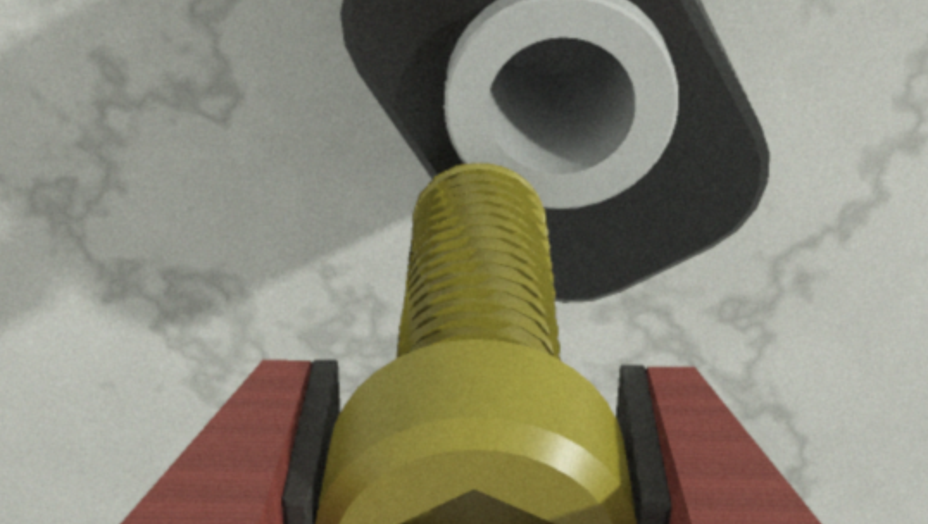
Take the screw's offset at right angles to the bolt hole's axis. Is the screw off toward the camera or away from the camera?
away from the camera

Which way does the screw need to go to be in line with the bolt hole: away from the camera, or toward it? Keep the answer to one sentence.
It needs to go toward the camera.

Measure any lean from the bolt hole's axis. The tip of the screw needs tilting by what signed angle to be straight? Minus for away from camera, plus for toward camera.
+1.5°

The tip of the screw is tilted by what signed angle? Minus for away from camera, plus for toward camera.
-1.5°

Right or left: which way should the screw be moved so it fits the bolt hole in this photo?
right

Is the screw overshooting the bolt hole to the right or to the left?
left

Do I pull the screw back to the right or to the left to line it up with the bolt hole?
right
